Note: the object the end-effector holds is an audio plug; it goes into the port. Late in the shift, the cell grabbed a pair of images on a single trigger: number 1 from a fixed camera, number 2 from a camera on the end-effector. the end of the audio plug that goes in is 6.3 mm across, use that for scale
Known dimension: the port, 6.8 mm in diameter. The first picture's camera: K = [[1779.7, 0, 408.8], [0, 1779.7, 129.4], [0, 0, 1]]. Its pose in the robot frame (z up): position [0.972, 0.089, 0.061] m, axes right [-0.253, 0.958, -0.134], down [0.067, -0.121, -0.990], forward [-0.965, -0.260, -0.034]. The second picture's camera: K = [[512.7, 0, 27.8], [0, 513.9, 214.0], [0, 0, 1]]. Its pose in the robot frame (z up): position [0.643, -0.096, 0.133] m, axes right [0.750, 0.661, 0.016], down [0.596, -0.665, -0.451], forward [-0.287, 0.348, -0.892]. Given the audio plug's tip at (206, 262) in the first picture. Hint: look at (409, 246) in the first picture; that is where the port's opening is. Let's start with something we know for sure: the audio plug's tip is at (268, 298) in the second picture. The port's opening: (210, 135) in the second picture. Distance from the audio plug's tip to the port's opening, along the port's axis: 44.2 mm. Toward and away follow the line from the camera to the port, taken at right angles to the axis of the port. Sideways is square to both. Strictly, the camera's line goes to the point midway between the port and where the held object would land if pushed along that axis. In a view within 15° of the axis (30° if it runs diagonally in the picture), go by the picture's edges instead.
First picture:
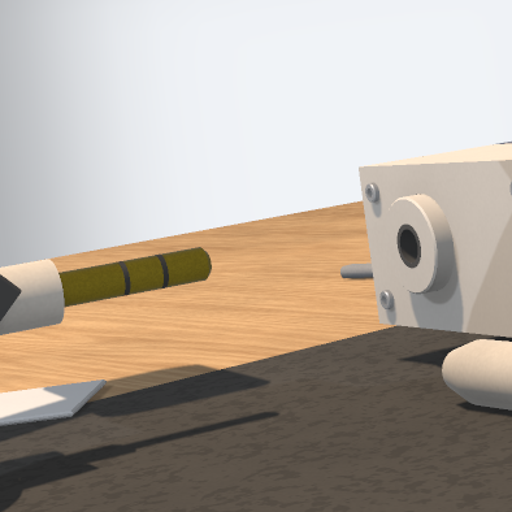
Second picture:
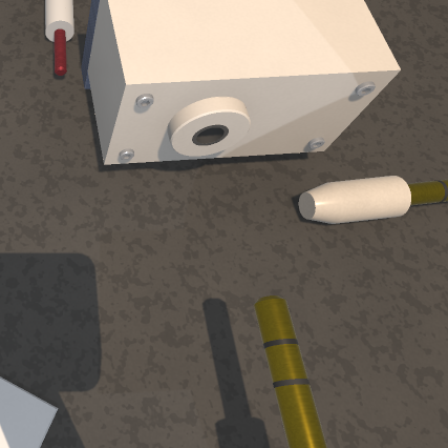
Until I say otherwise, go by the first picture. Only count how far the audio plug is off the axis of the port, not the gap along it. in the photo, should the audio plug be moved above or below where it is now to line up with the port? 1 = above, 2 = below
2
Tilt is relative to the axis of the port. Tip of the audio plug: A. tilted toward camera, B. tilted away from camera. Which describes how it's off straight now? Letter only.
A
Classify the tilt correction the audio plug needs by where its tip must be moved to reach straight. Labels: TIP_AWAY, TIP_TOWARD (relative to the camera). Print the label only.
TIP_AWAY
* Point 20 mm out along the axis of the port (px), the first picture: (322, 263)
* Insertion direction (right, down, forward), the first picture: [0.85, -0.13, 0.51]
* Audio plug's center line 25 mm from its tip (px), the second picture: (302, 428)
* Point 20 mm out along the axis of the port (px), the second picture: (230, 205)
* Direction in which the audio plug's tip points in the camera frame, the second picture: [-0.04, -0.89, 0.45]
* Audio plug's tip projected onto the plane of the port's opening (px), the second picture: (216, 125)
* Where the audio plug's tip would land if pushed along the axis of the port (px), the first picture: (406, 225)
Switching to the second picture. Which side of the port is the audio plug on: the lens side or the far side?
the lens side
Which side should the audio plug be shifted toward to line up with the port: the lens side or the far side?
the far side
